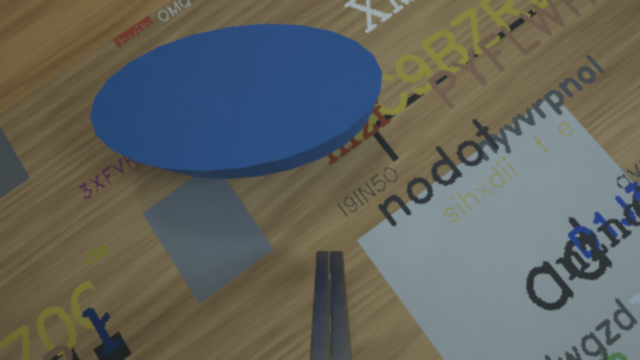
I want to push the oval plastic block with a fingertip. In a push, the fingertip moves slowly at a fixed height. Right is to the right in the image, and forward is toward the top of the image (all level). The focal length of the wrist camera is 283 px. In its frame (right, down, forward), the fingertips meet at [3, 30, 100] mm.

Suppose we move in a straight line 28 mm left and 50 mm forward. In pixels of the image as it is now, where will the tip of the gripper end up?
[255, 127]

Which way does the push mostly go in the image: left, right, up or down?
up

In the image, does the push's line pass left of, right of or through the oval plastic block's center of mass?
Through it

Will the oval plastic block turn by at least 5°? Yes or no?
No
